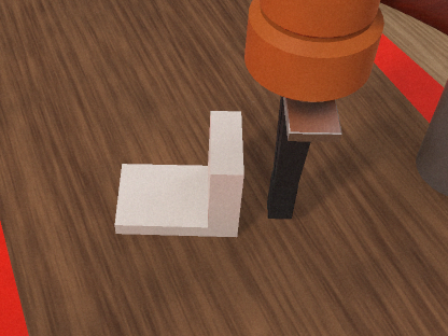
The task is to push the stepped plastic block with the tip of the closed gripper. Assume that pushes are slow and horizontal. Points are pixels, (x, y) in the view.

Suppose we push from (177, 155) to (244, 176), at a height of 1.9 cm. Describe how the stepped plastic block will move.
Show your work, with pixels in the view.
In the view, it goes mostly right.
The center of mass is at (203, 182).
The push's line passes above the center of mass.
Pushing right, above the center of mass, turns it clockwise.
Answer: It slides, and turns clockwise by about 50° (seen from above).
